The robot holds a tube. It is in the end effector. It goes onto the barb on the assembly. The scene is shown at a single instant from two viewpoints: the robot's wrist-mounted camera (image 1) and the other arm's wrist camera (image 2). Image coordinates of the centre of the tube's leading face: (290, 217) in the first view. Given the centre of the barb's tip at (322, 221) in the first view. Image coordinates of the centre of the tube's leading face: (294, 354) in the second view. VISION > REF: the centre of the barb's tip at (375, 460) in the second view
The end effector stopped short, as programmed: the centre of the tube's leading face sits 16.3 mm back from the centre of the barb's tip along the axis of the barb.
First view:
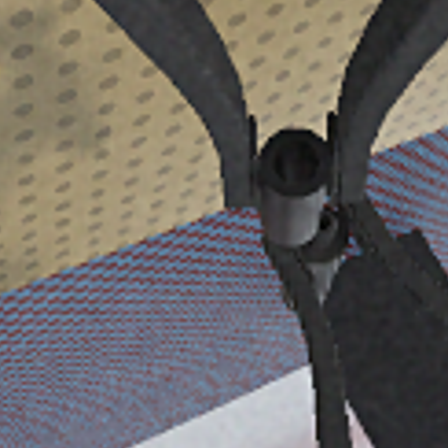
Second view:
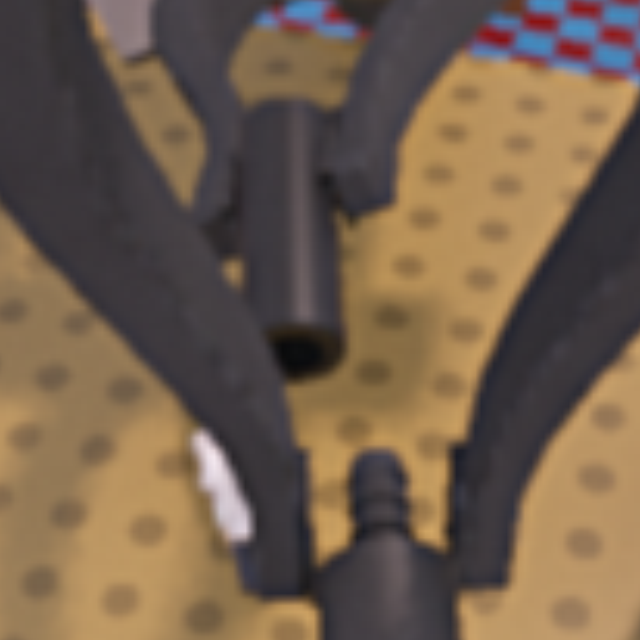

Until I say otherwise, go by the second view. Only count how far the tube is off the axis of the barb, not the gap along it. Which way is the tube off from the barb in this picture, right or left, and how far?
Left, 8.8 mm

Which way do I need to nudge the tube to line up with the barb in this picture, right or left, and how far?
Right, 8.8 mm

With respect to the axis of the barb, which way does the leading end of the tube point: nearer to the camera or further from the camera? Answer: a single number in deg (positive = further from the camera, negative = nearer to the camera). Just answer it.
-1

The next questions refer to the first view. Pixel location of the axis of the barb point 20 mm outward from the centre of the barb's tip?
(328, 199)

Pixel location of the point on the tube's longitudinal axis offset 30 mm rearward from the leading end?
(294, 177)

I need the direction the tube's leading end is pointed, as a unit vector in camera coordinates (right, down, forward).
[-0.07, 0.25, 0.96]

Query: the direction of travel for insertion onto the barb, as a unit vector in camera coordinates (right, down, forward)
[-0.07, 0.24, 0.97]

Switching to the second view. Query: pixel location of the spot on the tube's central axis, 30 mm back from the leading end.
(287, 175)

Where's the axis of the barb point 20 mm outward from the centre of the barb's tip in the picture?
(364, 321)

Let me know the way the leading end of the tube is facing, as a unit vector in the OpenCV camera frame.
[0.09, 0.89, -0.45]

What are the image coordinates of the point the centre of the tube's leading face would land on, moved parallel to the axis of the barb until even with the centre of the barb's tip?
(299, 469)

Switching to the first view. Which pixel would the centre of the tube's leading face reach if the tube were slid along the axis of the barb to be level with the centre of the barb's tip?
(288, 234)

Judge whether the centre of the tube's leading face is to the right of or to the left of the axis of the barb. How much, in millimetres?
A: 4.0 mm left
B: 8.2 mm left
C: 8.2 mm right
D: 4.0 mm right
B

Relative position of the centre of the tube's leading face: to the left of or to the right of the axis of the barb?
left
